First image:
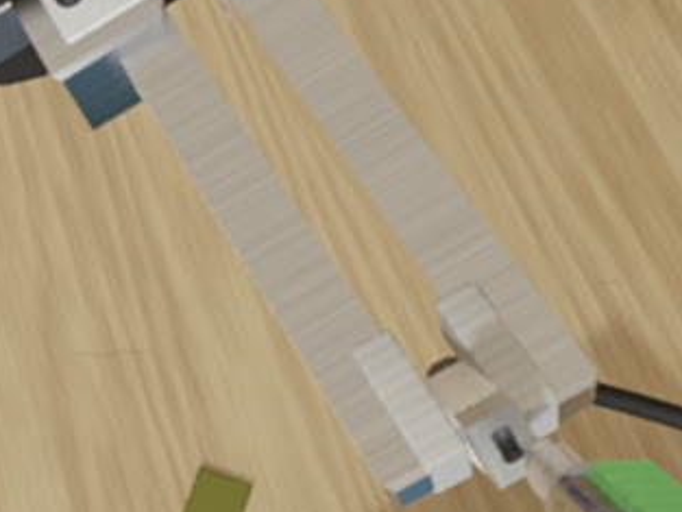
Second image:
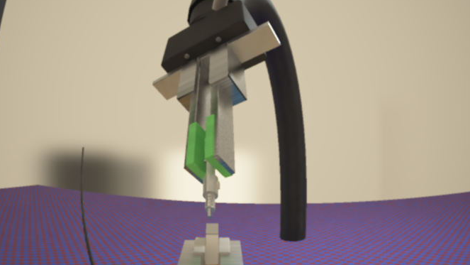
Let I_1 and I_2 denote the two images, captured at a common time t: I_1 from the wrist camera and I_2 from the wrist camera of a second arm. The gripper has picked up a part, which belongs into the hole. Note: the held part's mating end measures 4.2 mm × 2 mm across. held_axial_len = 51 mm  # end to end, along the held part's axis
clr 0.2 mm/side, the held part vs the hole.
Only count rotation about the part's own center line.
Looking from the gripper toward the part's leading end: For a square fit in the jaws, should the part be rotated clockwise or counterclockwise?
Clockwise
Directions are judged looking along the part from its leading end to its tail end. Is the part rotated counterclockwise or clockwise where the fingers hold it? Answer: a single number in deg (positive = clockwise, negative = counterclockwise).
24
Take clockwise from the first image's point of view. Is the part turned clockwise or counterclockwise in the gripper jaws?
Counterclockwise
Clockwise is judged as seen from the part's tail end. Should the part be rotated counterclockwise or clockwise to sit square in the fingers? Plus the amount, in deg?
24 degrees clockwise
